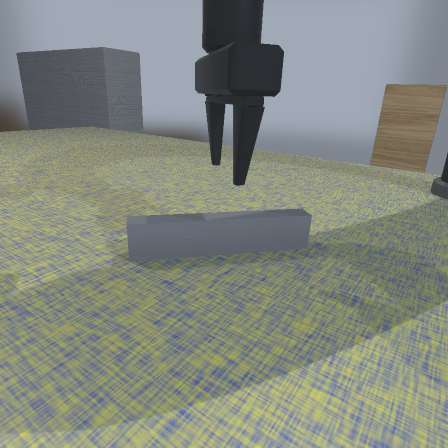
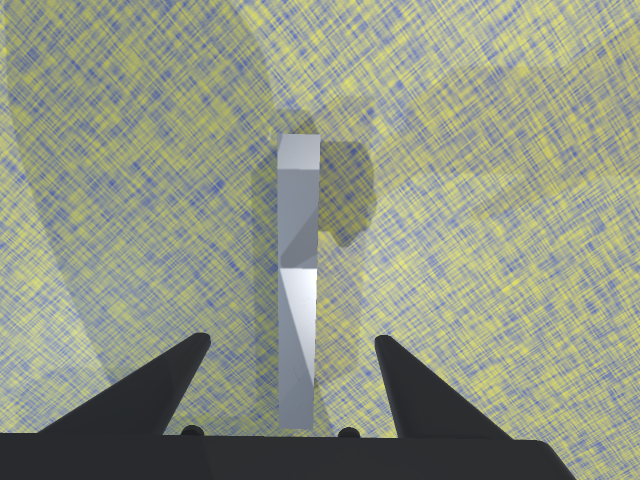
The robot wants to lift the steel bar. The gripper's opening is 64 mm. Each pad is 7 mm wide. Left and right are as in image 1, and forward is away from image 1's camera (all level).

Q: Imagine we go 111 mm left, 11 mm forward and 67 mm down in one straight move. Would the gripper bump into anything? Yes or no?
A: Yes
